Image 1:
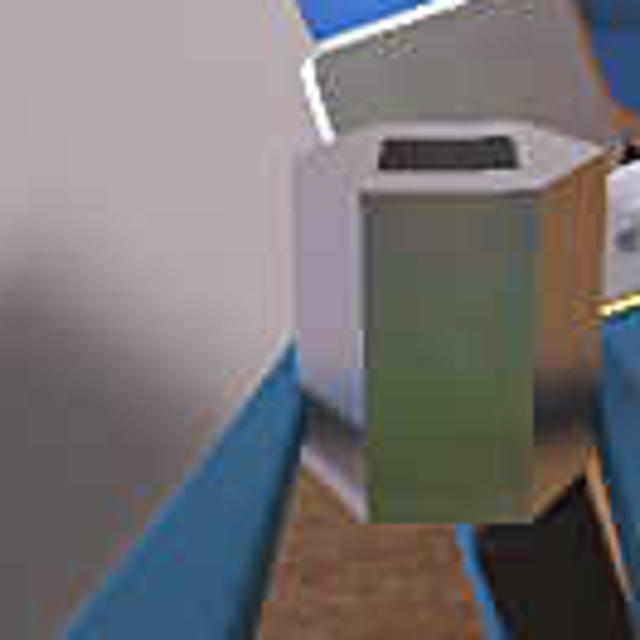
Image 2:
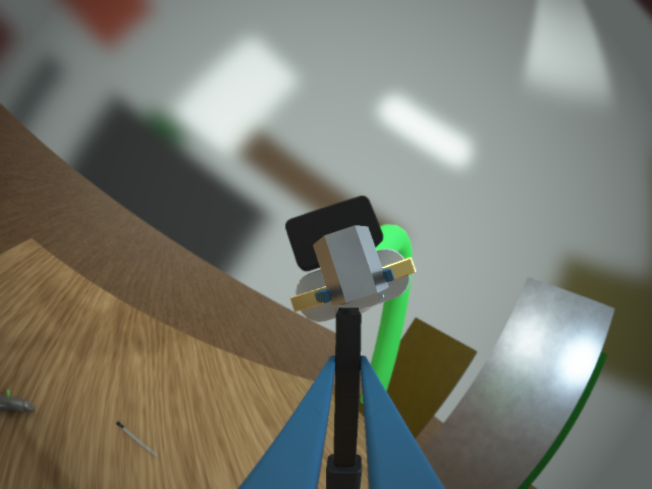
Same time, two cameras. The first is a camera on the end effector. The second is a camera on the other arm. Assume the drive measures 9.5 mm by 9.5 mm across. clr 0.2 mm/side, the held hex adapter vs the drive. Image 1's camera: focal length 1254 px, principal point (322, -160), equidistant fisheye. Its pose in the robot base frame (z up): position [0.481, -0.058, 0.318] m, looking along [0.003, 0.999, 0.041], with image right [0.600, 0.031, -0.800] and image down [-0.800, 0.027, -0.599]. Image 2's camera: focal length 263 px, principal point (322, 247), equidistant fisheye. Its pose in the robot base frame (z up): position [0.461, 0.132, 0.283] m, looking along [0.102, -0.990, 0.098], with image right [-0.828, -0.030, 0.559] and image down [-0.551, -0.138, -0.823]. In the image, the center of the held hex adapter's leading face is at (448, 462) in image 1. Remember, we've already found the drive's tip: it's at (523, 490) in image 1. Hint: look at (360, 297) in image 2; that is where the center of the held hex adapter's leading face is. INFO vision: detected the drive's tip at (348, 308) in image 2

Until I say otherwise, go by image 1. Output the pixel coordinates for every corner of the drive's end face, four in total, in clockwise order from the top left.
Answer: (474, 481), (567, 453), (575, 500), (475, 529)
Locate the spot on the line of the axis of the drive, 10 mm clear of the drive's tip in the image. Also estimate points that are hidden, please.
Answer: (484, 384)
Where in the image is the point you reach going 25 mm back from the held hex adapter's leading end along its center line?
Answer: (448, 155)
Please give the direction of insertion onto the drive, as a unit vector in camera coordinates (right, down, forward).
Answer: [0.33, 0.94, -0.04]
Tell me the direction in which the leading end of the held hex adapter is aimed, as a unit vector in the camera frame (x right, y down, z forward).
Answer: [0.03, 1.00, 0.00]
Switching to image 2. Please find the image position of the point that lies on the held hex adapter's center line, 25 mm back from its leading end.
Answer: (340, 236)
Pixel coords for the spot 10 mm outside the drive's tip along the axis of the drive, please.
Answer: (348, 282)
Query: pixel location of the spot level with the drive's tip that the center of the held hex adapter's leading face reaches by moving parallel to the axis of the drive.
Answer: (360, 308)
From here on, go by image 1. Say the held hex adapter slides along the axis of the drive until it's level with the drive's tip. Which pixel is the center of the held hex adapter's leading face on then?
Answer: (465, 506)
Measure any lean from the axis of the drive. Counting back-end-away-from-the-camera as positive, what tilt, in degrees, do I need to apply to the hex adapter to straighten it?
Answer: 3 degrees
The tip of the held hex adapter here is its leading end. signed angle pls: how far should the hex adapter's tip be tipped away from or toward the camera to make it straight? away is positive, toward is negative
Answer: -3°
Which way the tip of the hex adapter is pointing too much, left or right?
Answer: It points too much to the left.
